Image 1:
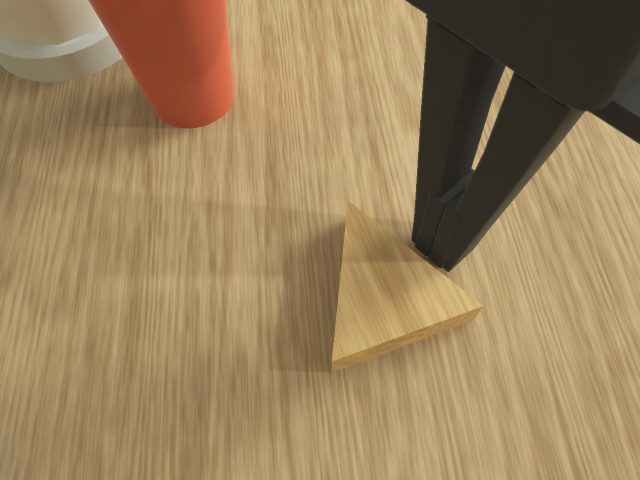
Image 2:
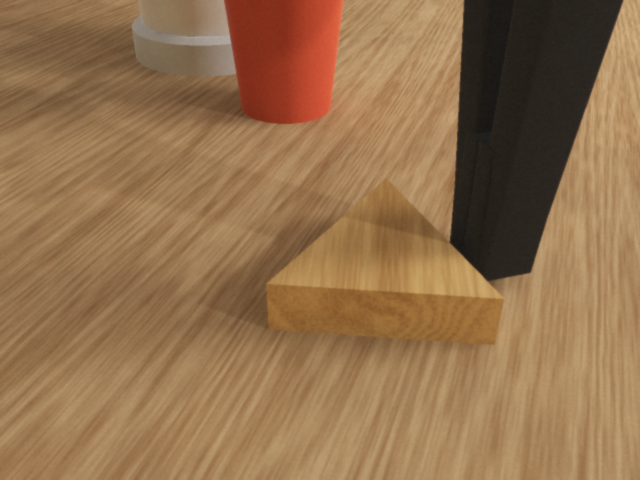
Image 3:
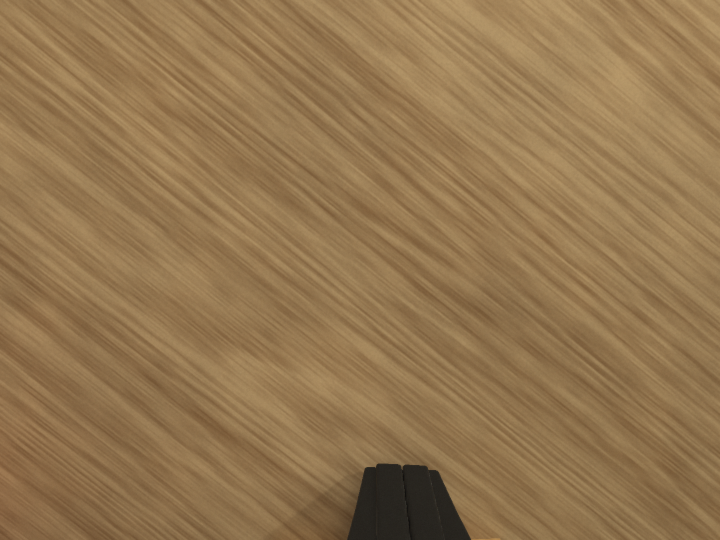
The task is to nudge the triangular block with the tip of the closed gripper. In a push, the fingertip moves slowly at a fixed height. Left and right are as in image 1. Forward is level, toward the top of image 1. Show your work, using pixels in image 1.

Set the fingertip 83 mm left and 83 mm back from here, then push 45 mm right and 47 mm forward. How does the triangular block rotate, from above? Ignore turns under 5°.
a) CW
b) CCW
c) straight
Center of mass: [385, 292]
Path: [241, 443] to [359, 322]
The line of the push goes through the center of mass.
The fingertip meets that side 52° from head-on, so it slides along it, and the force ends up right of the center of mass.
That turns it counterclockwise.
Answer: b
